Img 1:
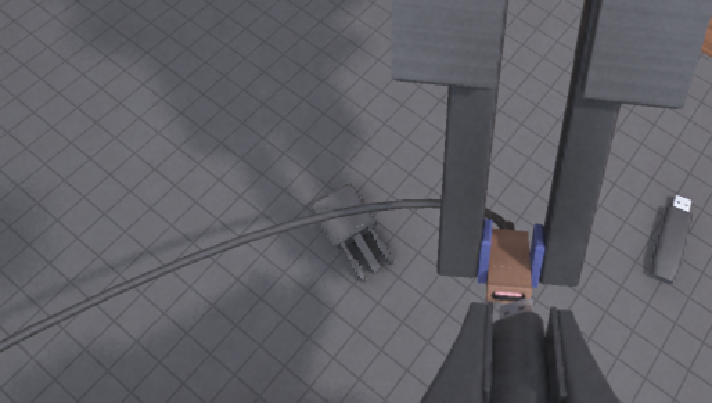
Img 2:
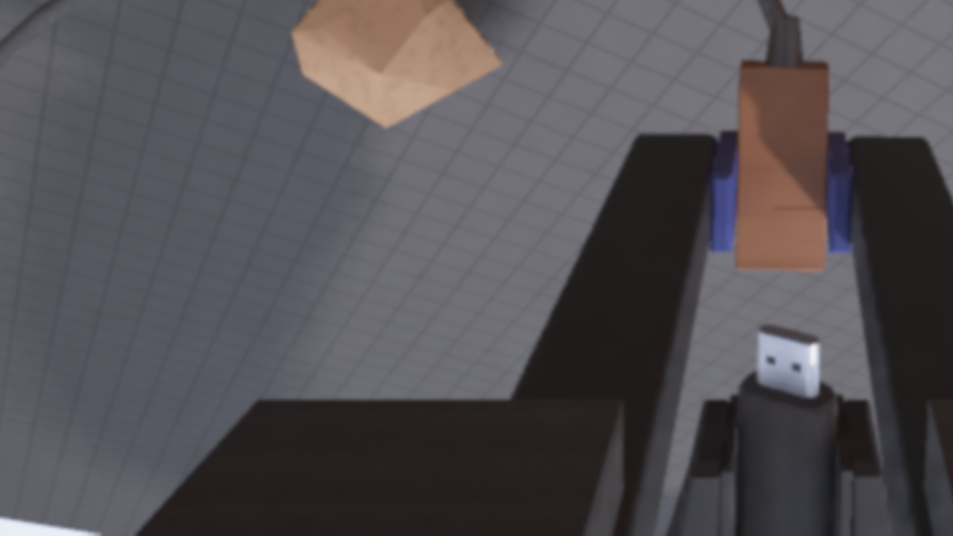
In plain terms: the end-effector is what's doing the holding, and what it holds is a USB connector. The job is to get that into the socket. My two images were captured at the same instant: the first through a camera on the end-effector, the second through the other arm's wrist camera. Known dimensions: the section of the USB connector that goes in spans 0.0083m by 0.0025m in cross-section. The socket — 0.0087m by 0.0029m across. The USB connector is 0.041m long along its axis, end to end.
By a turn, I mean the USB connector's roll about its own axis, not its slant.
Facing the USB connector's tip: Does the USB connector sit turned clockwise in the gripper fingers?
Yes
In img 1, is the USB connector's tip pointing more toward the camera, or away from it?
Away
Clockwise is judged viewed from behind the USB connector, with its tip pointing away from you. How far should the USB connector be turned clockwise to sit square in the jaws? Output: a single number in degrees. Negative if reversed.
28.1
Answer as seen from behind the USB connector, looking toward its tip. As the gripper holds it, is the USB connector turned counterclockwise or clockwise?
Counterclockwise
